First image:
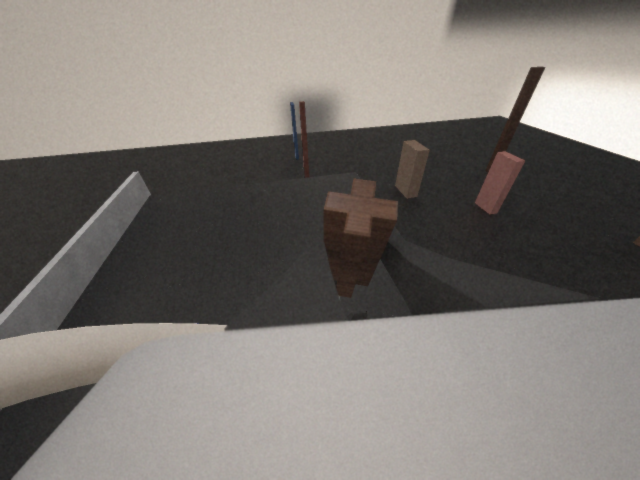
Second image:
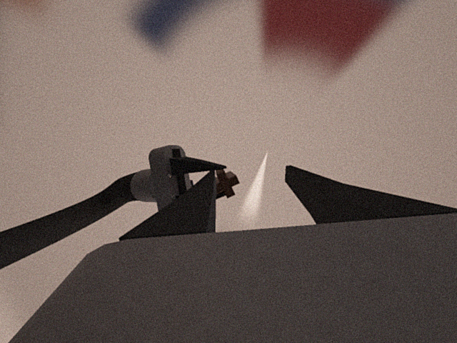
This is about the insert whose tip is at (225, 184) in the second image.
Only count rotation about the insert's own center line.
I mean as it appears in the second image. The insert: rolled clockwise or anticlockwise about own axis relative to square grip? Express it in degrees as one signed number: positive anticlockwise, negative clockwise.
16

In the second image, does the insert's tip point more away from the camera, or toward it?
Toward

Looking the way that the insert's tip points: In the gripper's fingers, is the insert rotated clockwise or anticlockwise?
Clockwise

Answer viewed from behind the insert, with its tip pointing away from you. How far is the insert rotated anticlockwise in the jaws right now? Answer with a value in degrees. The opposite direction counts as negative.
-16

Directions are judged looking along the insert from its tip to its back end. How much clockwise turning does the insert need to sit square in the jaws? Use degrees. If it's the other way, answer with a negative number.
16
